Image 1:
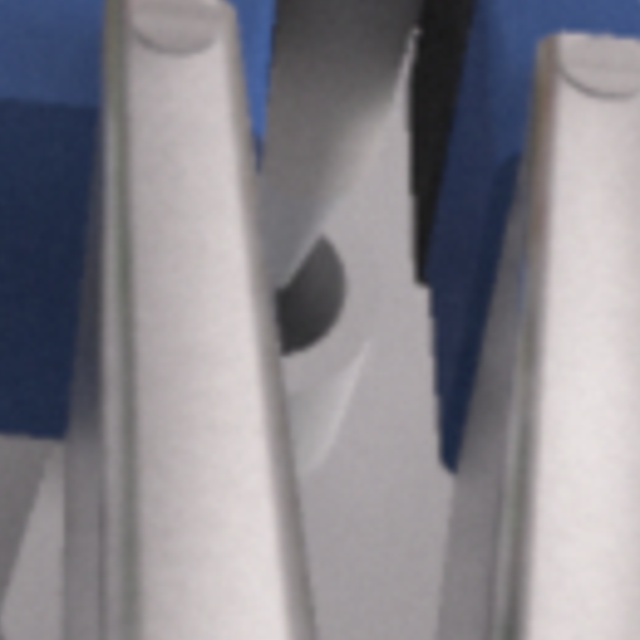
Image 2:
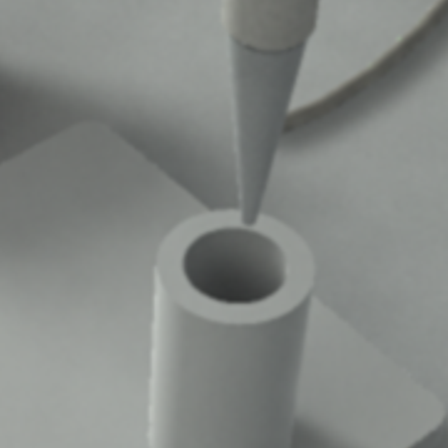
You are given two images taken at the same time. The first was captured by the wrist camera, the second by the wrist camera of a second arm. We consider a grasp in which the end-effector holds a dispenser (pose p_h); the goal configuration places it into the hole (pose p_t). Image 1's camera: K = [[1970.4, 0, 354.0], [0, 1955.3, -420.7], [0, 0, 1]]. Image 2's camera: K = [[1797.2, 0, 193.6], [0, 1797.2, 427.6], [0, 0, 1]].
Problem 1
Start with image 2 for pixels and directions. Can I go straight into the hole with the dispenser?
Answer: Yes. It's lined up and straight, so slide it straight in.
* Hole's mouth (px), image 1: (275, 284)
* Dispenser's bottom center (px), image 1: (278, 277)
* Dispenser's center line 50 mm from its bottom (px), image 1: (338, 24)
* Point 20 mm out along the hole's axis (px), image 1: (295, 201)
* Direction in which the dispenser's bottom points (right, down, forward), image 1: [-0.11, 0.63, 0.77]
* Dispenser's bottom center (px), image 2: (248, 220)
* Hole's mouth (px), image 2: (235, 265)
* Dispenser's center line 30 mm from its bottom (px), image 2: (268, 25)
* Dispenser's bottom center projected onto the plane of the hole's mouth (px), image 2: (245, 258)
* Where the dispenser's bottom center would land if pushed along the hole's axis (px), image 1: (272, 302)
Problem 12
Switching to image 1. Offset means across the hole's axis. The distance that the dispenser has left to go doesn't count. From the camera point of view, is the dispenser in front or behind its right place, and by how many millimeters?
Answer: In front, 1.8 mm
